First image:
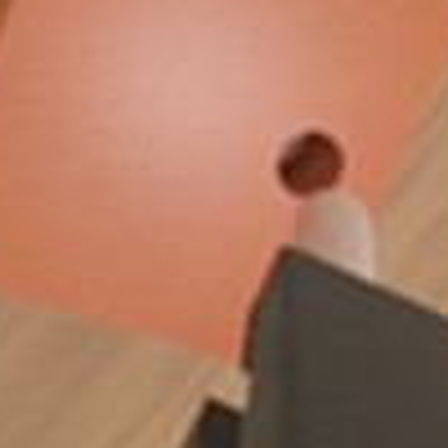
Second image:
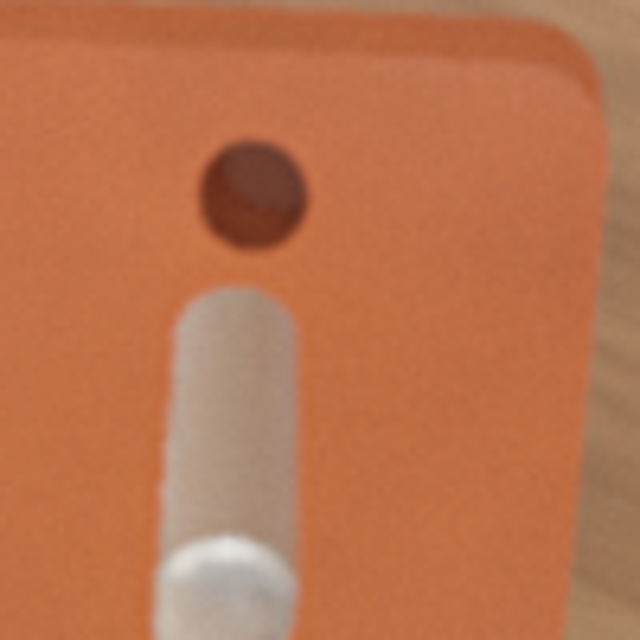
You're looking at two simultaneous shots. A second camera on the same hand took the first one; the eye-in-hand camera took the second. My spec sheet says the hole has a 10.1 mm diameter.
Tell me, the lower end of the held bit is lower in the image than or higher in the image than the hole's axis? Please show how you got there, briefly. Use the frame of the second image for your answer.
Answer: Leading end at (237,334), hole at (252,196)
Gap along the axis ≈ 27.3 mm
Pushed straight in, it lands at (273,257)
Its miss has a component of 59.6 px toward the bottom of the picture
Scale that way ≈ 11.26 px/mm
Offset = 59.6 / 11.26 = 5.3 mm
Answer: lower
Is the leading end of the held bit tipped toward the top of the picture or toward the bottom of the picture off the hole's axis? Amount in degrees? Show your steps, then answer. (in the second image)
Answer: Leading end at (237,334)
30 mm back along its center line: (227,561)
If it were straight, that would be at (183,446)
The difference has a component of 119.8 px toward the bottom of the picture
At about 13.88 px/mm, that's 119.8 / 13.88 = 8.6 mm
Its tail end leans asin(8.6 / 30) = 17° that way, so its leading end points toward the top of the picture
Answer: 17 deg up
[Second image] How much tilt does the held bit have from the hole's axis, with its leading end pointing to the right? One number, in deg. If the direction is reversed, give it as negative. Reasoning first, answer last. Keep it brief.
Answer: Leading end at (237,334)
30 mm back along its center line: (227,561)
If it were straight, that would be at (183,446)
The difference has a component of 41.2 px to the right
At about 14.44 px/mm, that's 41.2 / 14.44 = 2.9 mm
Its tail end leans asin(2.9 / 30) = 6° that way, so its leading end points to the left
Answer: -6
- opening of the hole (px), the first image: (310,165)
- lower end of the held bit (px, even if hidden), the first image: (331,225)
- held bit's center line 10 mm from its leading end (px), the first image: (331,250)
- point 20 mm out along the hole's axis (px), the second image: (224,246)
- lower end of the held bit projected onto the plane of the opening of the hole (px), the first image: (272,166)
